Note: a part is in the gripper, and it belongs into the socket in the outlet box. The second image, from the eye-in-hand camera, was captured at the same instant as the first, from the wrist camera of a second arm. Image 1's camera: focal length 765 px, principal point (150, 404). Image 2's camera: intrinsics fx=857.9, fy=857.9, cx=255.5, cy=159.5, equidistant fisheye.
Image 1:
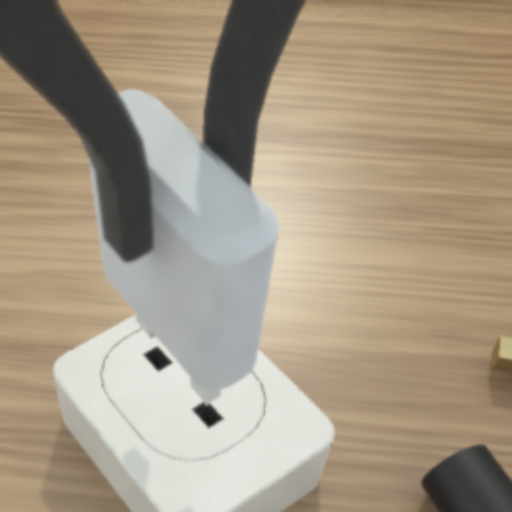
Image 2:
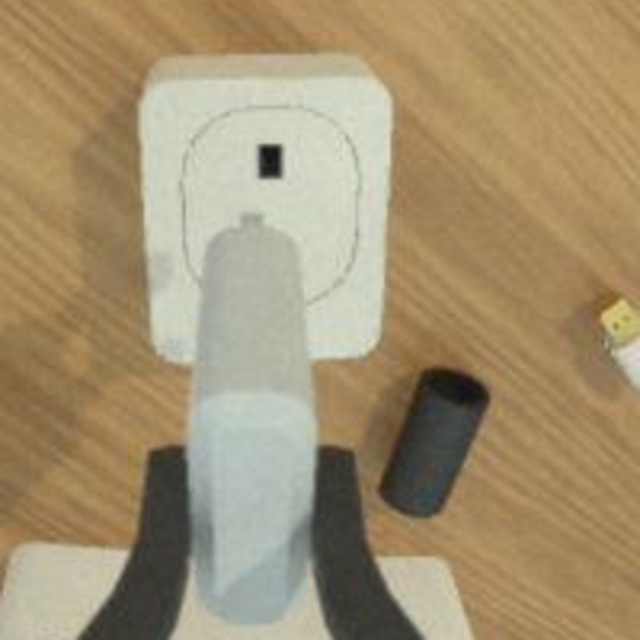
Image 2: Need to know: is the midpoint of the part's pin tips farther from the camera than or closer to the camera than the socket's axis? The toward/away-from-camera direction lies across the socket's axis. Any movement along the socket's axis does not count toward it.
farther
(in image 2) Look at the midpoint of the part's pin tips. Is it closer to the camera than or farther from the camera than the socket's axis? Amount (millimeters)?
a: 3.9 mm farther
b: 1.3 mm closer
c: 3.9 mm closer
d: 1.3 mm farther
a
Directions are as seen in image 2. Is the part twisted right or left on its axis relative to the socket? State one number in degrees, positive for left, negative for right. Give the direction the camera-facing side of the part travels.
-0.6
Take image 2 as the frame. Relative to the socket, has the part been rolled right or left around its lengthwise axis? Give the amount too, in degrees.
0.6° right
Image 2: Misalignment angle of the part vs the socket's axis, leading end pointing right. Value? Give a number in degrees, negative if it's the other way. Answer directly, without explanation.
3.8
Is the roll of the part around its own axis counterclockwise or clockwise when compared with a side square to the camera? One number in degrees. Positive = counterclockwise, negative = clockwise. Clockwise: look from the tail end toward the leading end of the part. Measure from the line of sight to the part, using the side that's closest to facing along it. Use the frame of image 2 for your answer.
0.0
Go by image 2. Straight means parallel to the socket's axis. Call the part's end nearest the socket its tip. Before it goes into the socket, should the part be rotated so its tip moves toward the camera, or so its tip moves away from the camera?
It should be rotated so its tip moves away from the camera.
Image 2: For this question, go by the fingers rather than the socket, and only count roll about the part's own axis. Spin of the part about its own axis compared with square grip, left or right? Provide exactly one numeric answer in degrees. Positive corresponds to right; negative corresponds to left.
0.0
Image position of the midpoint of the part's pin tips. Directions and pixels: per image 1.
(177, 358)
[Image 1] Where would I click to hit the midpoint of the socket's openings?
(182, 385)
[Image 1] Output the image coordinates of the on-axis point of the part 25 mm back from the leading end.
(177, 295)
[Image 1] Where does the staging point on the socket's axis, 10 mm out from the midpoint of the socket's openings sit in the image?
(182, 363)
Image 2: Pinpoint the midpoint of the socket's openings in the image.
(271, 212)
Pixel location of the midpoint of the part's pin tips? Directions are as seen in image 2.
(251, 280)
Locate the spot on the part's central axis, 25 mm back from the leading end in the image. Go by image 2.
(251, 361)
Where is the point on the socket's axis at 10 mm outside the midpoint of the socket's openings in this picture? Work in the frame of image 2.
(275, 232)
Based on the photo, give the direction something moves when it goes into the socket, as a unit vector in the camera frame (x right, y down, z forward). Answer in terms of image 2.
[-0.06, -0.32, 0.94]
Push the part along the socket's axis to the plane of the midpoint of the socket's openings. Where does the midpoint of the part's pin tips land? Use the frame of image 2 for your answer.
(246, 234)
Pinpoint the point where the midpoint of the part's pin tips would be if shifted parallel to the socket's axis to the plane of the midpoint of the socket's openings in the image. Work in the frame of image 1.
(177, 407)
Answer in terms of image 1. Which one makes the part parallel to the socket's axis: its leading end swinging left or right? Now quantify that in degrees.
0.1° left
